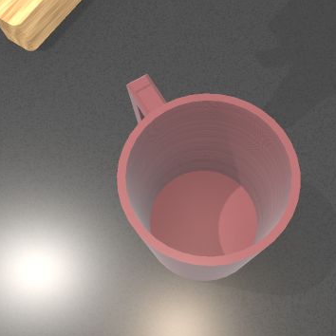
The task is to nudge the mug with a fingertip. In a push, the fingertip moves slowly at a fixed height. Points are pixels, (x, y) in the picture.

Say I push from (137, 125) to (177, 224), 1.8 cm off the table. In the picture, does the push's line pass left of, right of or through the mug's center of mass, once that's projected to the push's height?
Left of it

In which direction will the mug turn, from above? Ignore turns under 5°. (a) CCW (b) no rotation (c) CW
a
